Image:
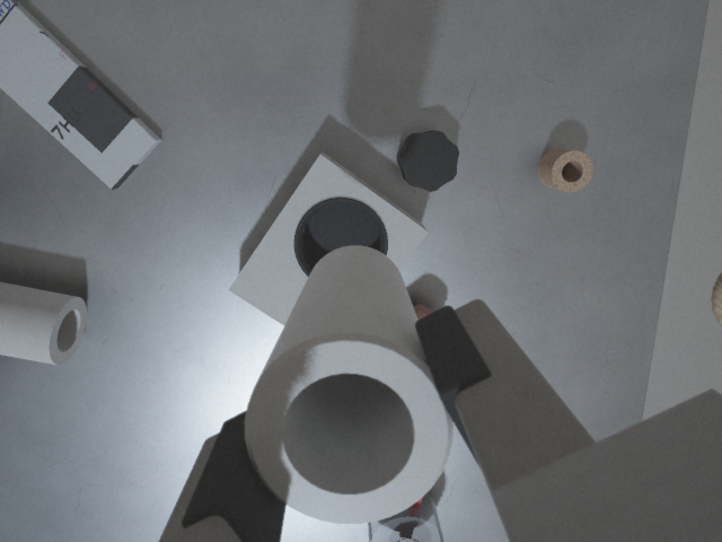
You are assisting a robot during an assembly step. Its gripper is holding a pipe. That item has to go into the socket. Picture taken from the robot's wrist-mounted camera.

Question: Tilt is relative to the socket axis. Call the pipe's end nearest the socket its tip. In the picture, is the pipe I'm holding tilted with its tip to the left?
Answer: No

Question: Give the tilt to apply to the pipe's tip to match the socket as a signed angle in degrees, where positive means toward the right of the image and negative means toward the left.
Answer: -2°

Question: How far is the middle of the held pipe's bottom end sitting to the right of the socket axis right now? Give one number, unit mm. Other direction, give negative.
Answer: 6

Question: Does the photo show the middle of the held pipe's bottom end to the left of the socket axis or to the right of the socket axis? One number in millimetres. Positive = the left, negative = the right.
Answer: -6

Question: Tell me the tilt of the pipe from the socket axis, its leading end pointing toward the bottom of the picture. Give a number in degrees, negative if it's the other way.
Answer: 4

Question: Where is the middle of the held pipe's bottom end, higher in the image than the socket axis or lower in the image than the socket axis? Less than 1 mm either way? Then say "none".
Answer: Lower

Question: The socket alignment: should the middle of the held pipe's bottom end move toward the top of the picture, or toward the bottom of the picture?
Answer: Up
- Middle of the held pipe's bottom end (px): x=355, y=294
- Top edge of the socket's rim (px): x=340, y=205
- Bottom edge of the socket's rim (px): x=341, y=283
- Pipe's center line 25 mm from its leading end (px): x=354, y=313
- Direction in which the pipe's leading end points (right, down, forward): [0.01, -0.19, 0.98]
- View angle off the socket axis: 13°
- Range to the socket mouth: 25.4 cm

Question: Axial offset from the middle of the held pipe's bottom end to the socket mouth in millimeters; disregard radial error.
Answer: Hard to tell from nearly end-on: roughly 47 to 73 mm. A side view would help.
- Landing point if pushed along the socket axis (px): x=353, y=252
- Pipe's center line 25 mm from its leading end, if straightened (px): x=356, y=318
